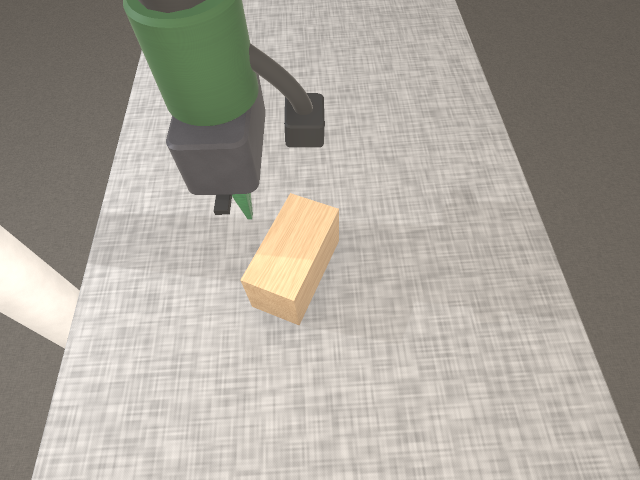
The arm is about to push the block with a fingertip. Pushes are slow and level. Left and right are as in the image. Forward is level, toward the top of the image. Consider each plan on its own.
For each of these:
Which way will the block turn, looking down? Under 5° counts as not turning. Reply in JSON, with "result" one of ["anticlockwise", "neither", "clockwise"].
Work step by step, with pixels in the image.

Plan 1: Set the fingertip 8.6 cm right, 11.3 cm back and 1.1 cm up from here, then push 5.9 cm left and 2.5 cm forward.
Center of mass: (294, 258)
Path: (335, 315) to (270, 290)
Looking along the push, its line passes 4.6 cm left of the center of mass.
Pushing on the left turns it clockwise.
Answer: {"result": "clockwise"}

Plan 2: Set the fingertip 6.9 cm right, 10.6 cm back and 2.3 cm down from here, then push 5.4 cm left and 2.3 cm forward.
Center of mass: (294, 258)
Path: (317, 322) to (262, 300)
Looking along the push, its line passes 4.6 cm left of the center of mass.
Pushing on the left turns it clockwise.
Answer: {"result": "clockwise"}

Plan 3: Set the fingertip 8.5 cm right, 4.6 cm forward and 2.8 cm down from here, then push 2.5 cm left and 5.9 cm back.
Center of mass: (294, 258)
Path: (332, 196) to (310, 241)
Looking along the push, its line passes 0.1 cm right of the center of mass.
That leaves almost no lever to turn it.
Answer: {"result": "neither"}
